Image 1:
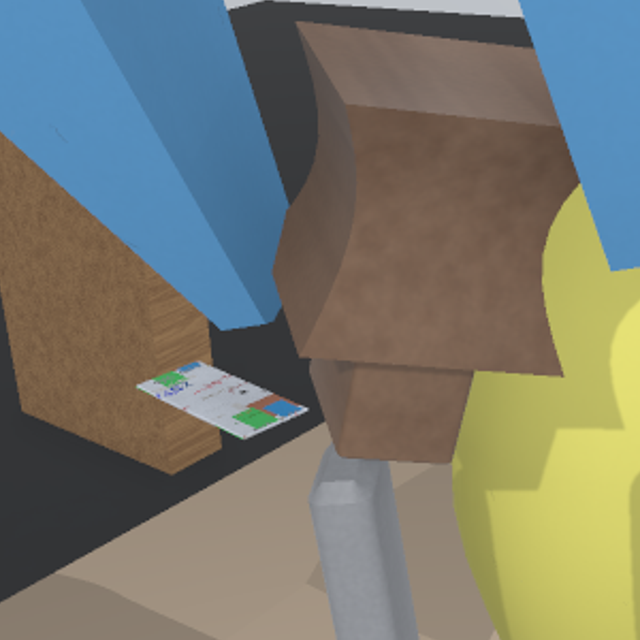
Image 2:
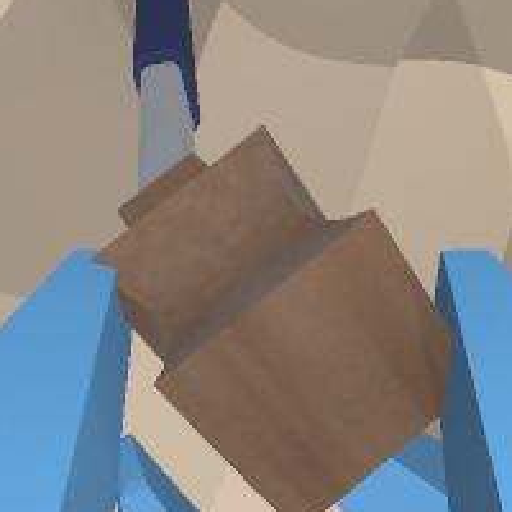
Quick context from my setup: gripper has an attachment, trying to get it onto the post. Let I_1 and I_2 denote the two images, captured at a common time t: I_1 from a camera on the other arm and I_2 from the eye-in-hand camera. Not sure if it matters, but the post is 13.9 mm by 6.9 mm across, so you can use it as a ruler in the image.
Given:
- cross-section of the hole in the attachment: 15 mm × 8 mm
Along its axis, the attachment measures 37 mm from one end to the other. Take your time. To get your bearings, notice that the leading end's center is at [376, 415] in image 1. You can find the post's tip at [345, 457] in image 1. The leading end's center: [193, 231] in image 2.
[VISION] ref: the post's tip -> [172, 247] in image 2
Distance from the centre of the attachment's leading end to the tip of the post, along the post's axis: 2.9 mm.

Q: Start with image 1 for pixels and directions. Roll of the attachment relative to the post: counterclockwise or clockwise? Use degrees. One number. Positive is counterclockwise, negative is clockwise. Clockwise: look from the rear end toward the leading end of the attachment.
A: 19
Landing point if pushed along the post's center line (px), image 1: [380, 439]

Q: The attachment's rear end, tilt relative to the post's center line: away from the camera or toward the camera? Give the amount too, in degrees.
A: Toward, 4 degrees
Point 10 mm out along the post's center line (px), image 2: [174, 290]

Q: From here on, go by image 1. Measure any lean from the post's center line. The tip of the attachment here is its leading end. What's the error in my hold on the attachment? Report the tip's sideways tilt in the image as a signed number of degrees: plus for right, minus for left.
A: -19°

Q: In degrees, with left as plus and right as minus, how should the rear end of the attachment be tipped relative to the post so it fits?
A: +19°
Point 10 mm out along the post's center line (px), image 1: [329, 371]
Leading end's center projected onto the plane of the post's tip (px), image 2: [192, 219]

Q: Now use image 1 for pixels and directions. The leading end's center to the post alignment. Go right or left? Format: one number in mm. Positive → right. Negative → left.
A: -4.1

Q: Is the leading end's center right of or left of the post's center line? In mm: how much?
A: Right, 4.1 mm

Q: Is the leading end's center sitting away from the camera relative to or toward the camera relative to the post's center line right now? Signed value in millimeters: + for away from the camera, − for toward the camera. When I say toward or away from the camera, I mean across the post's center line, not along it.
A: 2.6

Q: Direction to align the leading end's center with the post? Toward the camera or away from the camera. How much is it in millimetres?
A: Toward, 2.6 mm
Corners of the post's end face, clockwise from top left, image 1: [337, 435], [368, 433], [354, 480], [321, 482]

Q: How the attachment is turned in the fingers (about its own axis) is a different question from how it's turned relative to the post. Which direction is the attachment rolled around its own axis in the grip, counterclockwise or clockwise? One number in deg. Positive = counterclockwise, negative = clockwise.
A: 31
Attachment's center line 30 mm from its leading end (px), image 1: [435, 144]
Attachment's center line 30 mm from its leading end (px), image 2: [301, 350]

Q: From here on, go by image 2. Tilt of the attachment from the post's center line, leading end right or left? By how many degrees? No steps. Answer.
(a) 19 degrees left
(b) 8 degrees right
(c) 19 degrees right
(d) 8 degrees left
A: a

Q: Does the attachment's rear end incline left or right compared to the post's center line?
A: Right
